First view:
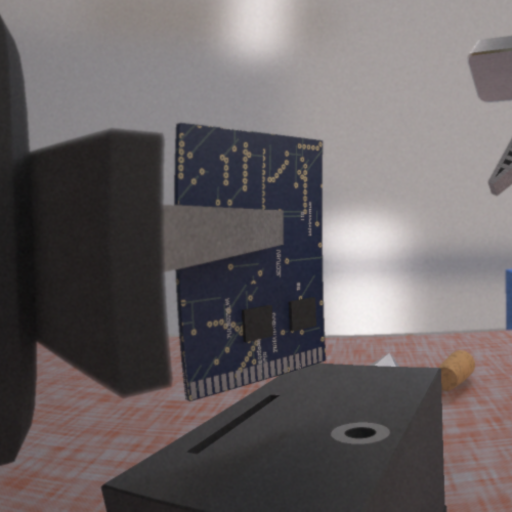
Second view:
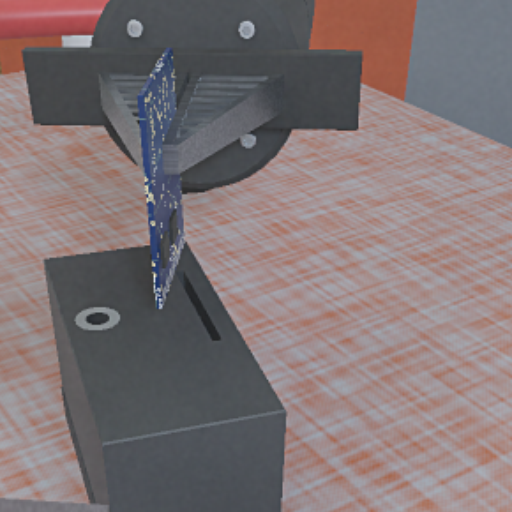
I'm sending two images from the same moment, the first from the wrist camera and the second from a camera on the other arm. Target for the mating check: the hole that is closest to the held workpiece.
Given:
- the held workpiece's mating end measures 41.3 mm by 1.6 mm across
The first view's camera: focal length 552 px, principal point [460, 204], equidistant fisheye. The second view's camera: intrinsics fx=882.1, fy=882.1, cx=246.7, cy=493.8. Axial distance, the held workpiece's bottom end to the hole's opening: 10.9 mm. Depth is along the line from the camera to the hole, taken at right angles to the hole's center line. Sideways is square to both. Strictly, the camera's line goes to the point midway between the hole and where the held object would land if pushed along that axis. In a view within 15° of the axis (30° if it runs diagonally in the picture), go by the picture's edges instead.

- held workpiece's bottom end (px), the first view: [262, 379]
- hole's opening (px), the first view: [238, 420]
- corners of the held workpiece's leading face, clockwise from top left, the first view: [186, 400], [321, 360], [325, 361], [190, 401]
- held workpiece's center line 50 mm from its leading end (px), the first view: [256, 155]
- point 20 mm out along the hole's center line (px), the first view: [231, 338]
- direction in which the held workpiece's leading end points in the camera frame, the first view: [0.00, 1.00, 0.00]
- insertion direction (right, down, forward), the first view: [0.02, 1.00, -0.03]
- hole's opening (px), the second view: [197, 303]
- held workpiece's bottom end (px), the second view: [171, 273]
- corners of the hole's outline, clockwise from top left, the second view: [174, 271], [183, 270], [222, 339], [212, 341]
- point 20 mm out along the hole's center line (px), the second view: [195, 241]
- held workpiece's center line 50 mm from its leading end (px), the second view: [157, 91]
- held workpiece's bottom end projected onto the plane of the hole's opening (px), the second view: [173, 307]
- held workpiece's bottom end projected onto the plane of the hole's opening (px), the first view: [266, 424]

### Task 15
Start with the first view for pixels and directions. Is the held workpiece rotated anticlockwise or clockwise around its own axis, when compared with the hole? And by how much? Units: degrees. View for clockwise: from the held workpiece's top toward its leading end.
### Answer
clockwise, 23 deg

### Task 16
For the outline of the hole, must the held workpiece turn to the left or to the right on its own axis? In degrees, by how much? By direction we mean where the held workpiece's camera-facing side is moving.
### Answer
right, 23 deg

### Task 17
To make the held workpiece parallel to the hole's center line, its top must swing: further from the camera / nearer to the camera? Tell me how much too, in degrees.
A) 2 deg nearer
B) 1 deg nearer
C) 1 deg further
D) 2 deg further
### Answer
D

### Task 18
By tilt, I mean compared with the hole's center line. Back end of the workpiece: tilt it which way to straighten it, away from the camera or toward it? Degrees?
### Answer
Away from the camera, 2°

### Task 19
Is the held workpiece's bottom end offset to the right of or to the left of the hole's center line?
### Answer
right

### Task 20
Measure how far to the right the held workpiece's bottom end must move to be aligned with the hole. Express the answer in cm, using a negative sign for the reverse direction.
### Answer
-0.6

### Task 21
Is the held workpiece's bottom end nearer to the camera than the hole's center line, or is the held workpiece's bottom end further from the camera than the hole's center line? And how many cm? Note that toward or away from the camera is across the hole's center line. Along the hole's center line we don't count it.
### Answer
nearer, 0.4 cm

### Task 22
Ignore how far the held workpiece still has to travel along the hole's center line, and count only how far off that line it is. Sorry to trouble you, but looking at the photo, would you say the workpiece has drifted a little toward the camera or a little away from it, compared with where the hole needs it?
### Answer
toward

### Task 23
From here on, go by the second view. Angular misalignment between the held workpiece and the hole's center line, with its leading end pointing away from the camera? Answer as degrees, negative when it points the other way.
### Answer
-1

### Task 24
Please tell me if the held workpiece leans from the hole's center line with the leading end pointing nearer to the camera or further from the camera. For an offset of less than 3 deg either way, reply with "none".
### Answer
none
